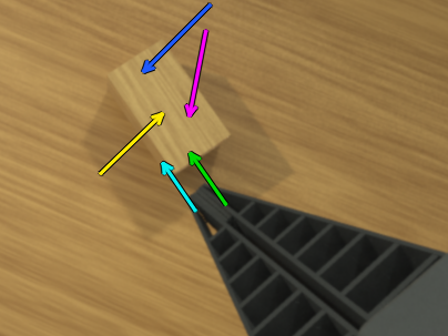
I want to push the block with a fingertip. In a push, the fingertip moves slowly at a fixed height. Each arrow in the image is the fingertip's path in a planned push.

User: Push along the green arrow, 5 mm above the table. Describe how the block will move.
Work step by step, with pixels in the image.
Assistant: The push goes from (225, 204) to (190, 153).
In the image, it goes mostly up.
The center of mass is at (165, 110). Projected to the push's height, it's at (163, 115).
The push's line passes through the center of mass.
Pushing up, through the center of mass, slides it with almost no turn.
Answer: It slides along with almost no turn.
